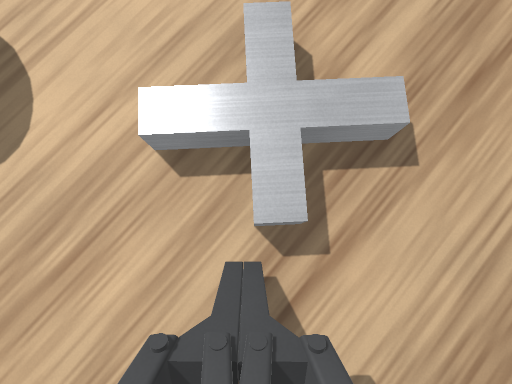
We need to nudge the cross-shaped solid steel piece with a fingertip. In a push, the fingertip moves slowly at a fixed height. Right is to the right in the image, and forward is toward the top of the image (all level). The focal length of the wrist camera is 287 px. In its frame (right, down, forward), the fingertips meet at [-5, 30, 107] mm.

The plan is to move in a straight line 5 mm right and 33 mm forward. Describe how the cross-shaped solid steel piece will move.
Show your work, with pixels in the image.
The push goes from [243, 273] to [257, 185].
In the image, it goes mostly up.
The center of mass is at [271, 115].
The push's line passes through the center of mass.
Pushing up, through the center of mass, slides it with almost no turn.
Answer: It slides along with almost no turn.

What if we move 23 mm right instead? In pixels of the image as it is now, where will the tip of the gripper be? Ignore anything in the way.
[305, 273]
